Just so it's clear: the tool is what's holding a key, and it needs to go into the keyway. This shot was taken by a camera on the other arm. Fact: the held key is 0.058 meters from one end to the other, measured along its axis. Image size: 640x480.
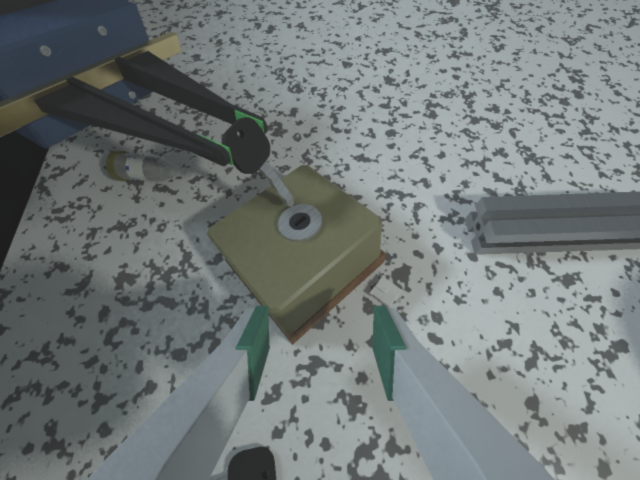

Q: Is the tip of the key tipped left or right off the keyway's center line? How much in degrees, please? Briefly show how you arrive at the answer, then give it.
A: Tip at (291, 205)
50 mm back along its center line: (241, 138)
If it were straight, that would be at (269, 138)
The difference has a component of 27.5 px left
At about 2.02 px/mm, that's 27.5 / 2.02 = 13.6 mm
Its back end leans asin(13.6 / 50) = 16° that way, so its tip points right
Answer: 16° right
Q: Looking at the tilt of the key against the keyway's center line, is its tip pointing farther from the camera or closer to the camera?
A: Closer
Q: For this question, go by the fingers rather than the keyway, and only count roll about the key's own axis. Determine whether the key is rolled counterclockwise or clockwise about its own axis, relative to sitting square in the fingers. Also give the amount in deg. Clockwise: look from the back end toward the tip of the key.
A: 2° clockwise
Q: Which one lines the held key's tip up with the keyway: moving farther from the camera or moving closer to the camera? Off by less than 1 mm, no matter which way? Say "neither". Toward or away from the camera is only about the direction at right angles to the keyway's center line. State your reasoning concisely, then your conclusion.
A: Tip at (291, 205), keyway at (299, 221)
Gap along the axis ≈ 2.9 mm
Pushed straight in, it lands at (292, 208)
Its miss has a component of 14.6 px farther from the camera
Scale that way ≈ 1.24 px/mm
Offset = 14.6 / 1.24 = 11.8 mm
Answer: Closer
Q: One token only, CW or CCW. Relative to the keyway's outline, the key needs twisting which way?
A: CW
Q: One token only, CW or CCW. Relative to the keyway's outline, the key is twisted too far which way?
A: CCW
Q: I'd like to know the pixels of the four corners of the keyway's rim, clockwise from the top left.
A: (292, 223), (303, 215), (306, 218), (296, 226)
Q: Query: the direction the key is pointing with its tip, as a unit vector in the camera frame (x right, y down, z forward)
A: [0.44, 0.62, 0.65]
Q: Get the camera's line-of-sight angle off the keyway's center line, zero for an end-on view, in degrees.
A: 39
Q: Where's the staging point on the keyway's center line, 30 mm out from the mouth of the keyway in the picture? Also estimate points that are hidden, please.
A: (289, 186)
